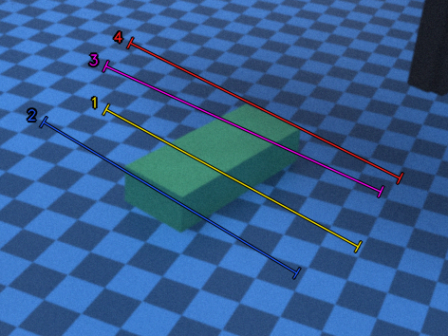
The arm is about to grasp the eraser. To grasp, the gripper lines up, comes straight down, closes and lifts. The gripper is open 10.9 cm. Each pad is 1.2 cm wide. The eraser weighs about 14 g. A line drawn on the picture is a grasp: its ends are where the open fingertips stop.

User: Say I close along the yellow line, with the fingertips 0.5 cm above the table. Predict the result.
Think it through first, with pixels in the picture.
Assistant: Open fingertips: [106, 109] and [358, 246]
Way in: clear.
The fingers overlap it by 0.8 cm from their tips.
Width at the pads: 2.3 cm
Once gripped, the pads press on it head-on.
Weight: about 14 g
Center of mass: [216, 163], 0.1 cm horizontally from the middle of where it's gripped
The pads can hold that.
Answer: It's held firmly, and lifts cleanly.
